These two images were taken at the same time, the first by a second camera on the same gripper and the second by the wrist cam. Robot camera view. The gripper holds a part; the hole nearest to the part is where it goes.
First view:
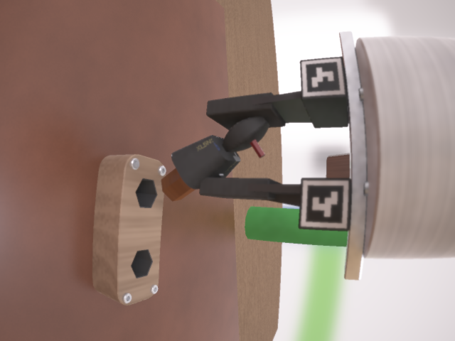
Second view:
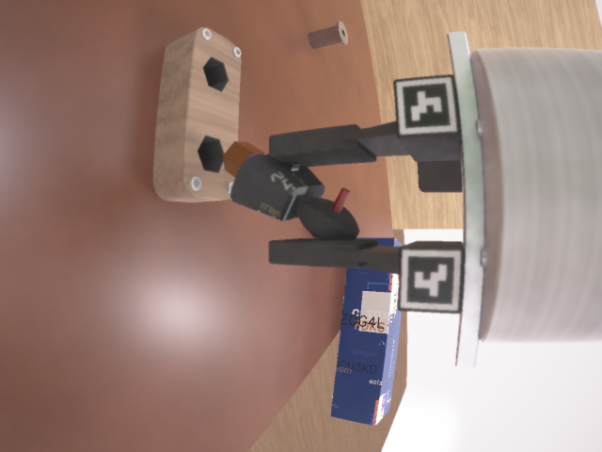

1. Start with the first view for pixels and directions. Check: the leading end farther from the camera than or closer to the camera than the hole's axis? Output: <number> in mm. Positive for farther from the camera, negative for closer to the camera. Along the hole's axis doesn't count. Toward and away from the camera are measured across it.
1
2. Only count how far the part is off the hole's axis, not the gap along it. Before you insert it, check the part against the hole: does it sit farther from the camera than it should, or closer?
Farther
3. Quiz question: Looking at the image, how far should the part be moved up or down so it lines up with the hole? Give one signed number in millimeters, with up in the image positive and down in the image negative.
-3 mm
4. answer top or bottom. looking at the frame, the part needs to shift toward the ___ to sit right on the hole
bottom
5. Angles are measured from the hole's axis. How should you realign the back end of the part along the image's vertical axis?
Tilt it down
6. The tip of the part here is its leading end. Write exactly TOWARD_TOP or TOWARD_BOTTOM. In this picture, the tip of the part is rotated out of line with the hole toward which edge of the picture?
TOWARD_BOTTOM
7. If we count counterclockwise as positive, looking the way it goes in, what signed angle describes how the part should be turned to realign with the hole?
-10.2°
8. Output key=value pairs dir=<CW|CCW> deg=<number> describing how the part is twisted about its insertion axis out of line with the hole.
dir=CCW deg=10.2
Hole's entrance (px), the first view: [146, 193]
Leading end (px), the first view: [170, 190]
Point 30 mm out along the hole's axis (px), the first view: [194, 197]
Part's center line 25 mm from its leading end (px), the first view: [207, 162]
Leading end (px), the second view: [235, 155]
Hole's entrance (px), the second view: [212, 154]
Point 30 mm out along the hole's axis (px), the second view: [269, 143]
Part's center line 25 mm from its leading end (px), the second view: [280, 186]
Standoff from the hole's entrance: 15 mm
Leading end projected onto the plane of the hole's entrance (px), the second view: [209, 159]
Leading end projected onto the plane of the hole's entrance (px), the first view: [149, 188]
